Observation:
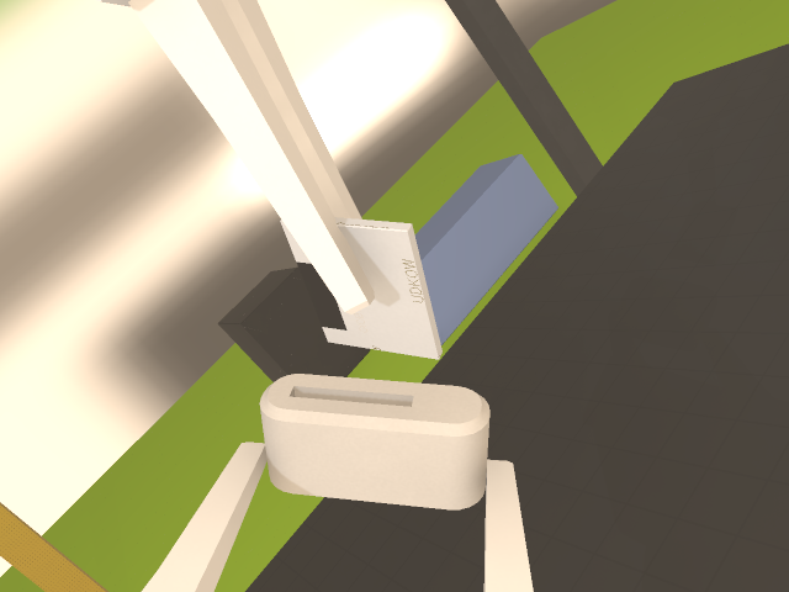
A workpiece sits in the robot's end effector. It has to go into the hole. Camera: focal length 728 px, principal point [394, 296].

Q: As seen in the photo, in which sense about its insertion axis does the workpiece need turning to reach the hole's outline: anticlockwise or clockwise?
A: anticlockwise
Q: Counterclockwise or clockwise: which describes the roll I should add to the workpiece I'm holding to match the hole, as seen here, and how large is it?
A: Counterclockwise, 14.0°.
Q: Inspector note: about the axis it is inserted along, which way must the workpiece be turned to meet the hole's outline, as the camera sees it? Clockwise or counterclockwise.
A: counterclockwise
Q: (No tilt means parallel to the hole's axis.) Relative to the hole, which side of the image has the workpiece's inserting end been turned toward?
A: Right
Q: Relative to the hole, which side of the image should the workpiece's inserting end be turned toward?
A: Left
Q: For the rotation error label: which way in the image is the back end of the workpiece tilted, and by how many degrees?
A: Left, 11.5°
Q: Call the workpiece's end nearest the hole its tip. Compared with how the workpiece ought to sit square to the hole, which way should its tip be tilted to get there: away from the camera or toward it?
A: Toward it
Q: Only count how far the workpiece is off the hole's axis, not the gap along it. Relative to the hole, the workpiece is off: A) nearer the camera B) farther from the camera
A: A
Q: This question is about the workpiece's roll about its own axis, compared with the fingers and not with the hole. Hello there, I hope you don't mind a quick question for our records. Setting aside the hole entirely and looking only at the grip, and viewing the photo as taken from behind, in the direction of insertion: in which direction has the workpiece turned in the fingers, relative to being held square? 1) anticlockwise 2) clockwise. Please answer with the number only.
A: 2
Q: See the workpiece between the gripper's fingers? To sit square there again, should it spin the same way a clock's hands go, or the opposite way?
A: It should spin the opposite way to a clock's hands, by 15.6°.
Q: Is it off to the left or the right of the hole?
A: right
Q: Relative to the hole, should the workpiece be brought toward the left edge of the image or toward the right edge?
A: It should be brought toward the left edge.
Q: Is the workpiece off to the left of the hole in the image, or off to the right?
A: It's off to the right.
